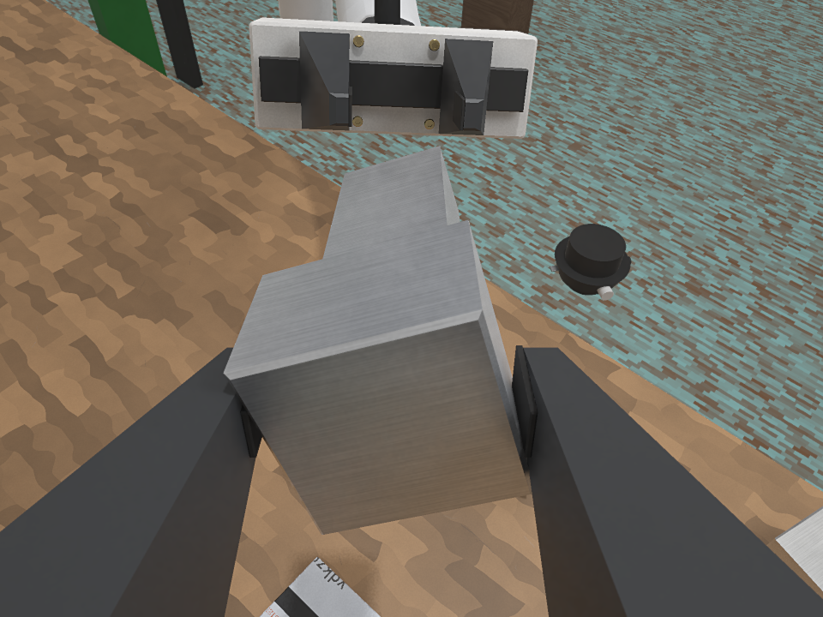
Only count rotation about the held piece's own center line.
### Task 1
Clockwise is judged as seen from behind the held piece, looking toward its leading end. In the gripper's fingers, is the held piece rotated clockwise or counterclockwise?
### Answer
counterclockwise
